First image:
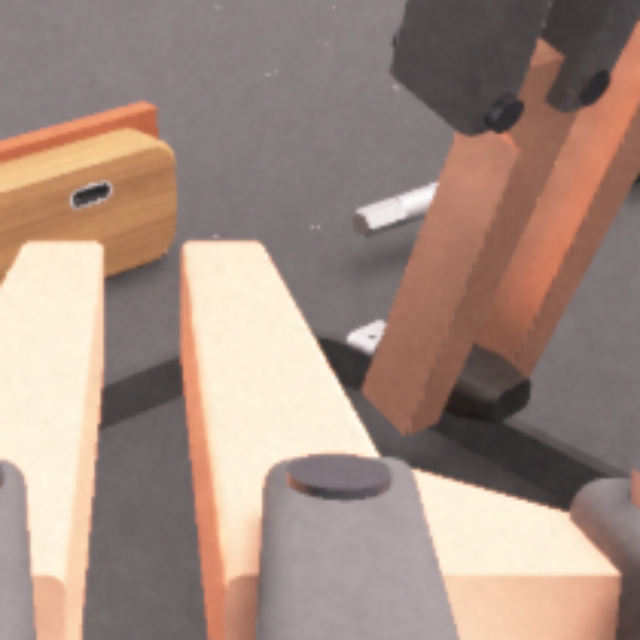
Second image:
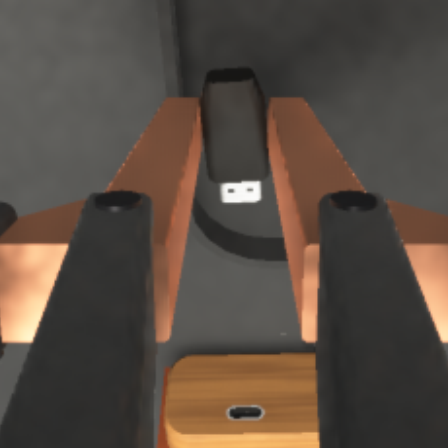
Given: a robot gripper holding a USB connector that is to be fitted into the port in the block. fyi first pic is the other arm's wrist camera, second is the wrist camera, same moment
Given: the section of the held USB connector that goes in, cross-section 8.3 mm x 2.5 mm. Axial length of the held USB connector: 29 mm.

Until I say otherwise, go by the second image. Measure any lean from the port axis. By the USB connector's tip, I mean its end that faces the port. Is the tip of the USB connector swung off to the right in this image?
Yes.
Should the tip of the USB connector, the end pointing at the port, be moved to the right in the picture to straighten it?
No
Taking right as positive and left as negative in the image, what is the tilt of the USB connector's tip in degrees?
3°
